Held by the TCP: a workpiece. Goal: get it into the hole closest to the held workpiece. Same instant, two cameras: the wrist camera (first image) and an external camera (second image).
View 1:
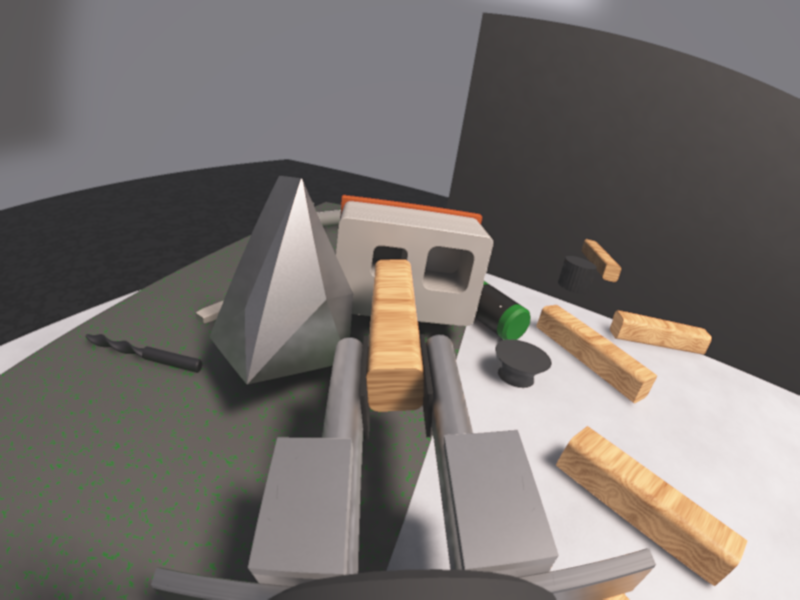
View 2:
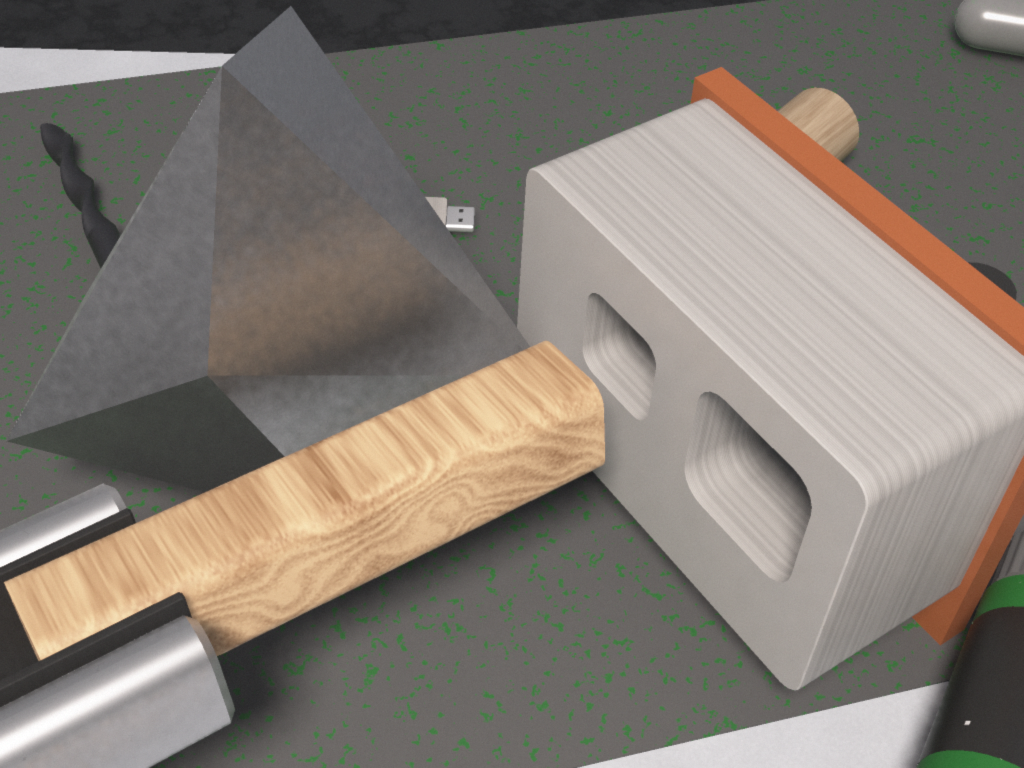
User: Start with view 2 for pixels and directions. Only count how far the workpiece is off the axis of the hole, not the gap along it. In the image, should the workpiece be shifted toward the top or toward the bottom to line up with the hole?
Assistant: Toward the top
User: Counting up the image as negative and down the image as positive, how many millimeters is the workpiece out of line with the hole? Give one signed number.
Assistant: +3.9 mm
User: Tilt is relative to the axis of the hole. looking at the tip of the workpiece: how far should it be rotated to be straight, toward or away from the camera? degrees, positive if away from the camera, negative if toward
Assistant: +1.7°
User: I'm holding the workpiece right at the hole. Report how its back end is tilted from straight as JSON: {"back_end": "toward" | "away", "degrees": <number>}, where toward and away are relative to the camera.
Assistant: {"back_end": "away", "degrees": 1.7}
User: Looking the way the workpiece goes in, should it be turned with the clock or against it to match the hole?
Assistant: With it
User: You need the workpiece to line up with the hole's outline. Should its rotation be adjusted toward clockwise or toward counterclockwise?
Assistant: It should be adjusted toward clockwise.
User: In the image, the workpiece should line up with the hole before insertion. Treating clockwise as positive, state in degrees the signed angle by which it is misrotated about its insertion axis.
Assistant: -9.6°
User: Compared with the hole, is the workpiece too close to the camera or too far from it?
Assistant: Too far
